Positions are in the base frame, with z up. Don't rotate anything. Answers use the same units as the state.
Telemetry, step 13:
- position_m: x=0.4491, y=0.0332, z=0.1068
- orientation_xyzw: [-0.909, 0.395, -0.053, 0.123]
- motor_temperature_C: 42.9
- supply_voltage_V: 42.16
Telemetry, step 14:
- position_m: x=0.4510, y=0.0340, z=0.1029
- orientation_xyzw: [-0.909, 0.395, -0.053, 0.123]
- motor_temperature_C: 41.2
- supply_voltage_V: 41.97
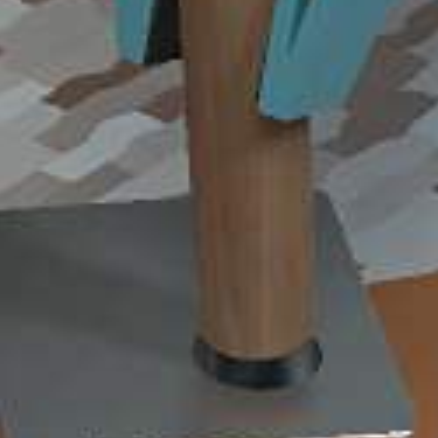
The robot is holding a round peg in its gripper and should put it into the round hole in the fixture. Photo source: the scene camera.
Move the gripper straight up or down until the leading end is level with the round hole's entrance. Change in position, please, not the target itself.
x=0.0000, y=0.0000, z=-0.0029
